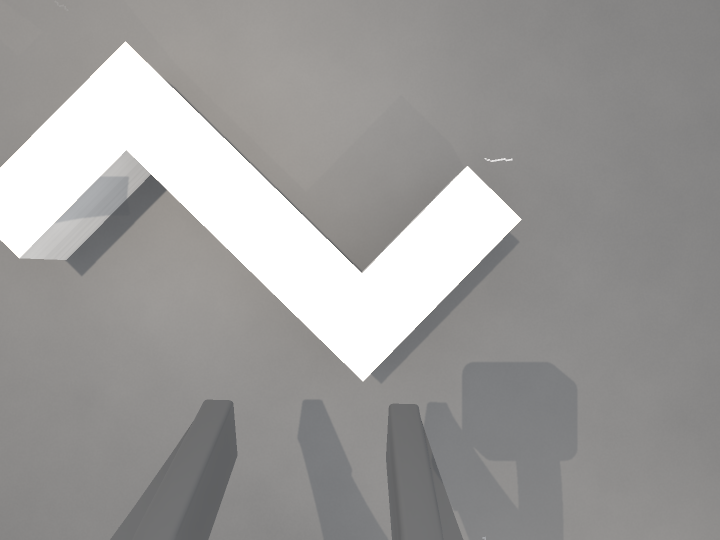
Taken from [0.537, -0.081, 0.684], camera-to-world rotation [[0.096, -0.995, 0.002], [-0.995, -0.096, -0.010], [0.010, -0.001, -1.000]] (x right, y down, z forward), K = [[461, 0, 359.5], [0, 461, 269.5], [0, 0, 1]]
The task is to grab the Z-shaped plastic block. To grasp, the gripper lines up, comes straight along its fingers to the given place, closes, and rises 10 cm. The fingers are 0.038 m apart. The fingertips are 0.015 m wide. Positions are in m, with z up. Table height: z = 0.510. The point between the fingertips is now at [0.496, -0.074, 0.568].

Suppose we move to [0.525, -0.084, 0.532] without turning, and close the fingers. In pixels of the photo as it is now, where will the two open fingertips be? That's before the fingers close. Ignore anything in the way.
[304, 307] and [419, 309]

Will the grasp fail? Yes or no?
Yes
